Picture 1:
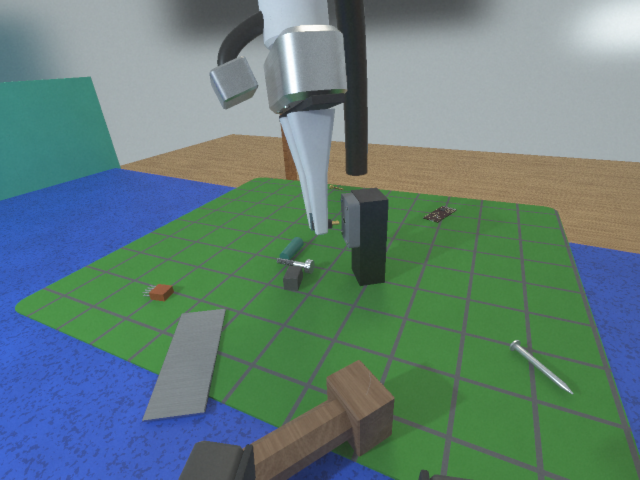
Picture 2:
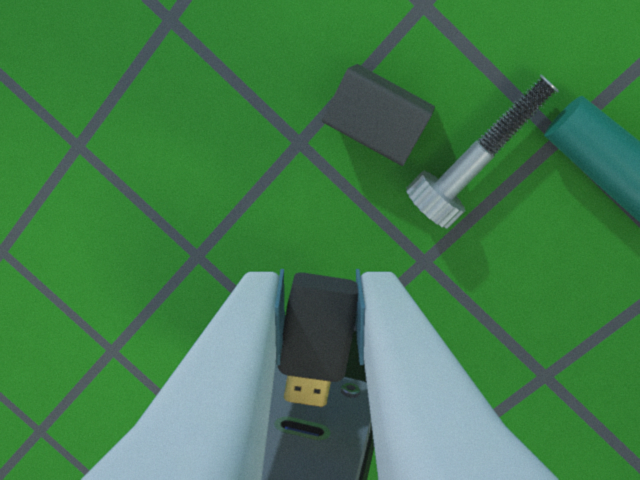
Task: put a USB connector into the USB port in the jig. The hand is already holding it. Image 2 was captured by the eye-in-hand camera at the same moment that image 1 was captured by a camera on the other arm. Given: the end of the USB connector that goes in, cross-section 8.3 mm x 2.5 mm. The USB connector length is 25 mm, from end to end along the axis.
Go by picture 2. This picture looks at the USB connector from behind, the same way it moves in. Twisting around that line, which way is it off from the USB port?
Counterclockwise.

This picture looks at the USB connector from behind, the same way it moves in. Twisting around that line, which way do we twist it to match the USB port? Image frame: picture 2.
Clockwise.

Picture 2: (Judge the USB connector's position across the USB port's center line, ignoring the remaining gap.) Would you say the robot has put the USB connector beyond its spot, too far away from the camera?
Yes

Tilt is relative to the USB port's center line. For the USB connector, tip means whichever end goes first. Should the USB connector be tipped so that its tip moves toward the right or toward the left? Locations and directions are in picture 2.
Its tip should move toward the right.

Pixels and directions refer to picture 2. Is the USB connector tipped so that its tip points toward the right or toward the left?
Its tip points toward the left.
